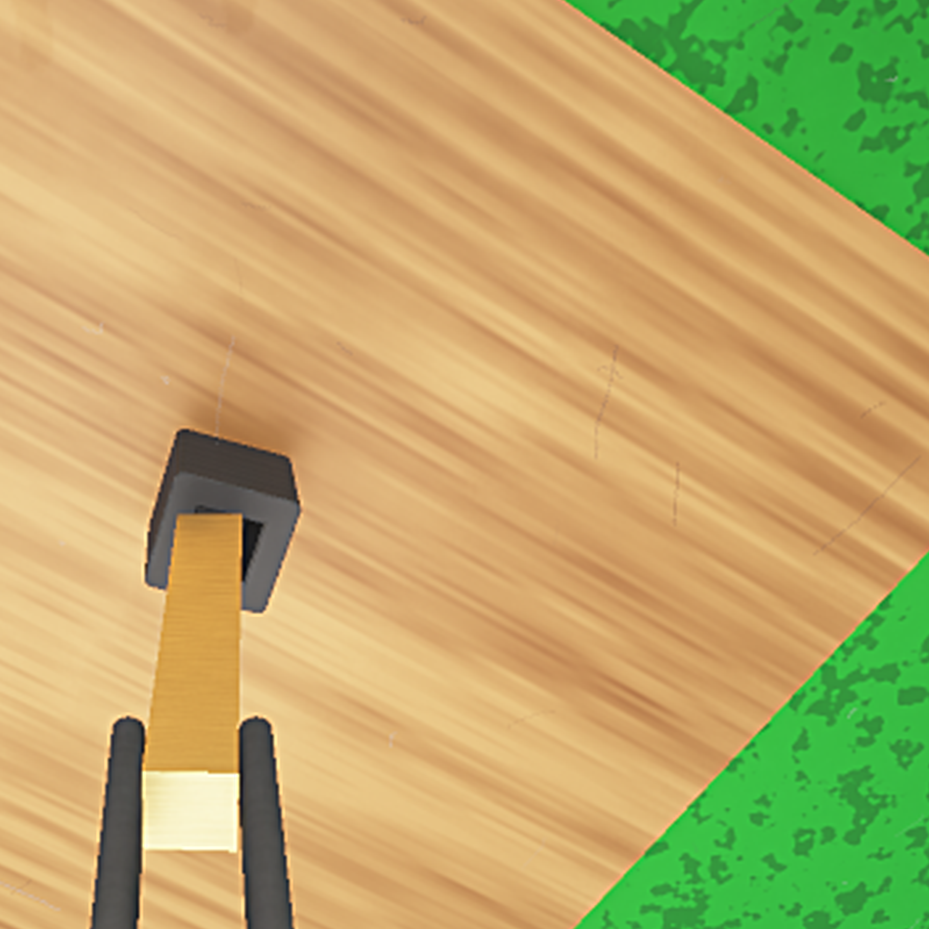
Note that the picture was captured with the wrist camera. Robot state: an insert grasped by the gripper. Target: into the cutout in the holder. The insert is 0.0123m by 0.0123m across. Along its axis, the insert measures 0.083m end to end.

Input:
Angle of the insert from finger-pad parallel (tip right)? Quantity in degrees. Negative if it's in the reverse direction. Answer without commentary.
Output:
3
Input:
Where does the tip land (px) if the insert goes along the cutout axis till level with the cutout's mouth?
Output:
(209, 529)
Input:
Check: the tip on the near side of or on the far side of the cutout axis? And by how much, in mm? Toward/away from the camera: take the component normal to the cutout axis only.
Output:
Near side, 4 mm
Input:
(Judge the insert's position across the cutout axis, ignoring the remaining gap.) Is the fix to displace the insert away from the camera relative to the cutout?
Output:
Yes
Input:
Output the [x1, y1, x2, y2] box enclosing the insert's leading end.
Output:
[177, 513, 242, 572]
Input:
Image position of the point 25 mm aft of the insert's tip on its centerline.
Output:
(205, 603)
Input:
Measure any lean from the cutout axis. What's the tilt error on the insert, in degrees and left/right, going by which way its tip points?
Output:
3° right
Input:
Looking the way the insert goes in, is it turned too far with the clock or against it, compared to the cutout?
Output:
Against it
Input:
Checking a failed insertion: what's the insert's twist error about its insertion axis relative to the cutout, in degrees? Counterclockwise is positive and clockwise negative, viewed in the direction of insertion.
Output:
16°
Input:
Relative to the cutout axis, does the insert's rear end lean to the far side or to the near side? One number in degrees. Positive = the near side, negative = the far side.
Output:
0
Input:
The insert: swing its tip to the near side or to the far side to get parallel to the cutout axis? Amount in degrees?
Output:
0°
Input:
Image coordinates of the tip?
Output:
(209, 543)
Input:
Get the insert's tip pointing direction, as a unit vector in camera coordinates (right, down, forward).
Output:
[0.04, -0.42, 0.91]
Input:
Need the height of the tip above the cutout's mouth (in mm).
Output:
7 mm
